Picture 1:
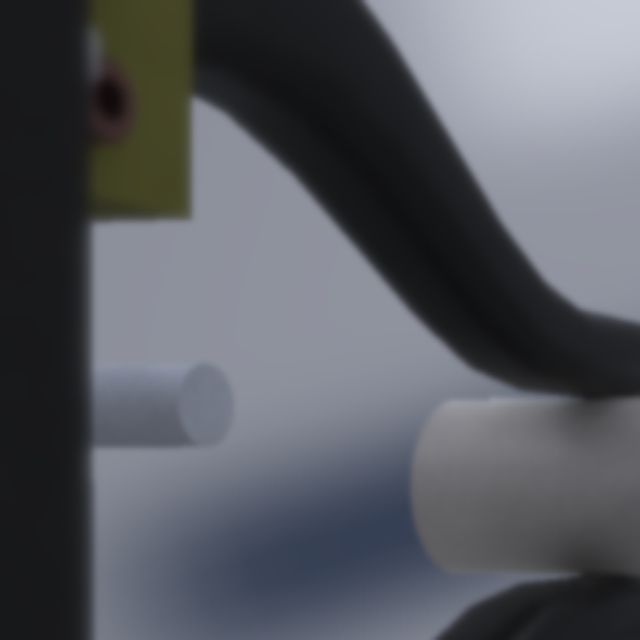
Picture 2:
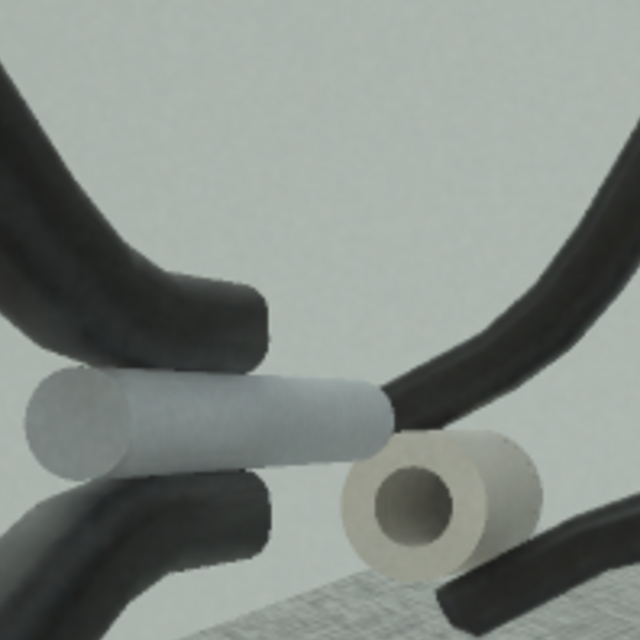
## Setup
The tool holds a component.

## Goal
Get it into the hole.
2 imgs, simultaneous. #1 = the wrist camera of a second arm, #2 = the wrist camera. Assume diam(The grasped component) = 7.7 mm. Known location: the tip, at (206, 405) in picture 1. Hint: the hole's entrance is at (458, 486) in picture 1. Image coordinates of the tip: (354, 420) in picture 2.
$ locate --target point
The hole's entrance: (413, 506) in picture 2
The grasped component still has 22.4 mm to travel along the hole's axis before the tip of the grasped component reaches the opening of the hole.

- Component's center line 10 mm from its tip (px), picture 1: (113, 406)
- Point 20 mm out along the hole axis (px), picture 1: (267, 487)
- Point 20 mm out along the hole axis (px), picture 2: (350, 516)
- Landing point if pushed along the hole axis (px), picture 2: (424, 419)
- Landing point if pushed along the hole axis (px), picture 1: (426, 402)
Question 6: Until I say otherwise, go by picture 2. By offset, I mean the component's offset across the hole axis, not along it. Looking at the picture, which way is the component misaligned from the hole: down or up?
Up
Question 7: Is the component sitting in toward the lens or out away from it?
in
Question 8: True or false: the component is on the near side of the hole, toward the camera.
True
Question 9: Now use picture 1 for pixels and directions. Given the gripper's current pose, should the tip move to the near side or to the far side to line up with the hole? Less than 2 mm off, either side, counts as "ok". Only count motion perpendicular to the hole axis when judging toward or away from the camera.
Far side
